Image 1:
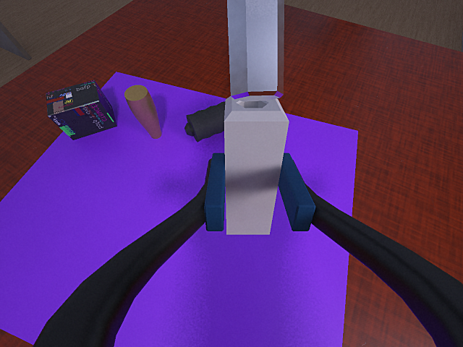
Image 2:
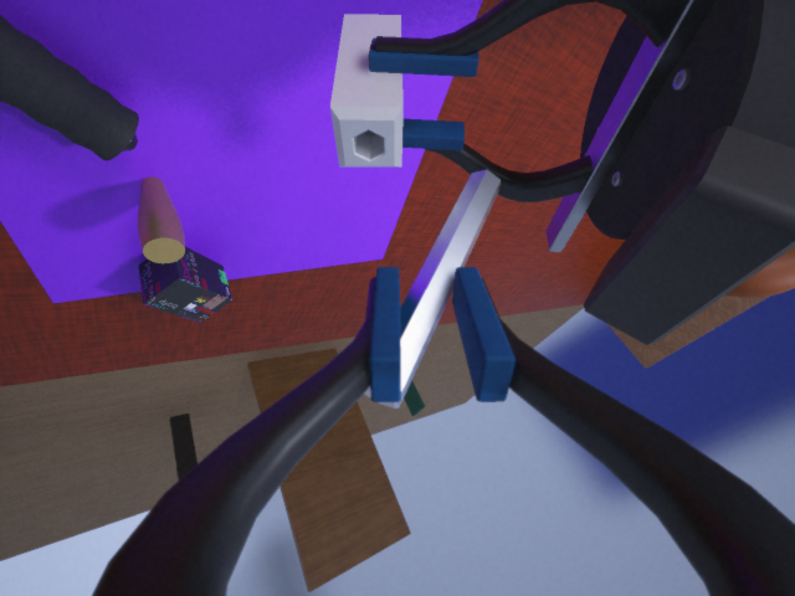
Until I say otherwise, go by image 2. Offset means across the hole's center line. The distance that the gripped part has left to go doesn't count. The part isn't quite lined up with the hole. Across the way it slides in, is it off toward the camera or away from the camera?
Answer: away
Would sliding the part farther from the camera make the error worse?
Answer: Yes
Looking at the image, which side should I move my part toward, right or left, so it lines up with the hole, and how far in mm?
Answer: Left, 33.8 mm
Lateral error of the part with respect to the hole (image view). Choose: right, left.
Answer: Right
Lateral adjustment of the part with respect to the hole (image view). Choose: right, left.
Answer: Left
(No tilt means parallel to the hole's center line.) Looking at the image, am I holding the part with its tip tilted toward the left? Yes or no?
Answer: No
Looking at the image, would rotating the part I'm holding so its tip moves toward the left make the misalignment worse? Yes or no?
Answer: No
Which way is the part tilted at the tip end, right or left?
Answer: Right
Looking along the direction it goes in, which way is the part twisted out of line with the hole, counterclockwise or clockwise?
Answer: It's twisted 5.3° counterclockwise out of line.
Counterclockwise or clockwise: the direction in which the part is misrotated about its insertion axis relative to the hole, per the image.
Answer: counterclockwise
